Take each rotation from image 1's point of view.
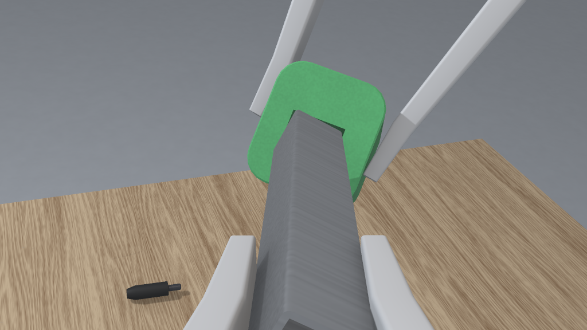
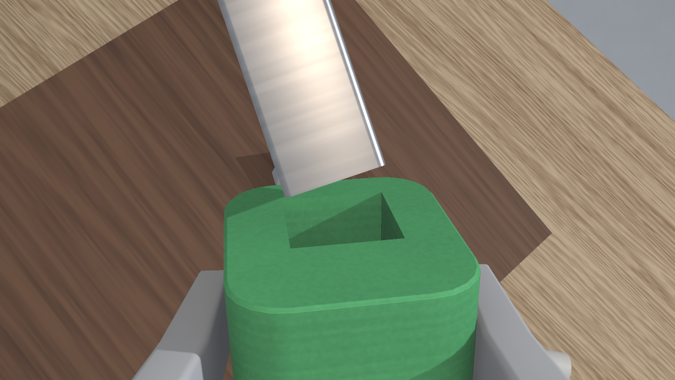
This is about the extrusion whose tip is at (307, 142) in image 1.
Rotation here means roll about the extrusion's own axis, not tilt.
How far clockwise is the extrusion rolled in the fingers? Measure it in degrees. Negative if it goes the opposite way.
29
